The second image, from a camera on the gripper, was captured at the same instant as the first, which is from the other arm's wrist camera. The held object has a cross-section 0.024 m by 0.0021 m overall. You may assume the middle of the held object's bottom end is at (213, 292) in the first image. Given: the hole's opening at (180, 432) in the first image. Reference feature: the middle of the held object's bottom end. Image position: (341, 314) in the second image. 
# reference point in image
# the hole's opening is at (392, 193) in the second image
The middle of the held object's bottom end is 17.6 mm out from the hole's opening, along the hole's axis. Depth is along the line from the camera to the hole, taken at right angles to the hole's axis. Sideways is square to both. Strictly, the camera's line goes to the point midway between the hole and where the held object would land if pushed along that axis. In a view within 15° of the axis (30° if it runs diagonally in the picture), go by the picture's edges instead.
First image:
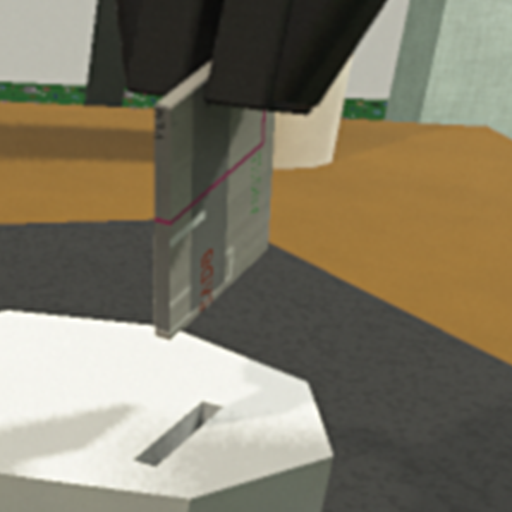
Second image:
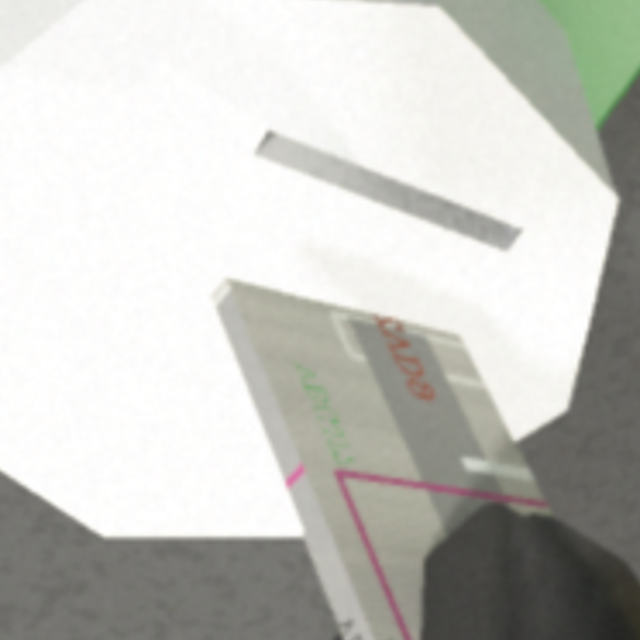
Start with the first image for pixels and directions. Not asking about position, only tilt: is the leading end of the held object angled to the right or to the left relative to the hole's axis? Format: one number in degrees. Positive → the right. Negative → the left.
+6
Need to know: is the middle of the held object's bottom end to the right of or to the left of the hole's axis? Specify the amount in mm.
1 mm right
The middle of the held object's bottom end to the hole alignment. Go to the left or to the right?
Left
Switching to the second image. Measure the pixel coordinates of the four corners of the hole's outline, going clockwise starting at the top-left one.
(267, 127), (525, 229), (507, 254), (250, 155)
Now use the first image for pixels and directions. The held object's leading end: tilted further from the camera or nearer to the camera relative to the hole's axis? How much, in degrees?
18° further
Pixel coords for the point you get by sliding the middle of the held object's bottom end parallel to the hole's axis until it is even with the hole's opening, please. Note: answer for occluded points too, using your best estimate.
(191, 417)
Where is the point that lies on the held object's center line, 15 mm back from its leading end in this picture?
(215, 190)
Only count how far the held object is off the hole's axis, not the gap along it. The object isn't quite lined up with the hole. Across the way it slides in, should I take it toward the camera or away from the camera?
toward
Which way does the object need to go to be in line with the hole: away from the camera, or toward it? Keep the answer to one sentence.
It needs to go toward the camera.
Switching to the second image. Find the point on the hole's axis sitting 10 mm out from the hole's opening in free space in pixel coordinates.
(403, 269)
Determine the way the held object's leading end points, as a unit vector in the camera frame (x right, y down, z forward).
[-0.39, -0.72, 0.57]
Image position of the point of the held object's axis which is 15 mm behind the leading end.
(413, 471)
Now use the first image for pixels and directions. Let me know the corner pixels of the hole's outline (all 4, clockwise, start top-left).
(132, 460), (202, 400), (224, 406), (156, 467)
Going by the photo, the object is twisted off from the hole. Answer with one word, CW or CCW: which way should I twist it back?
CCW
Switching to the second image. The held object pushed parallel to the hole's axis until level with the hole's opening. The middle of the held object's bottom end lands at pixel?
(328, 175)
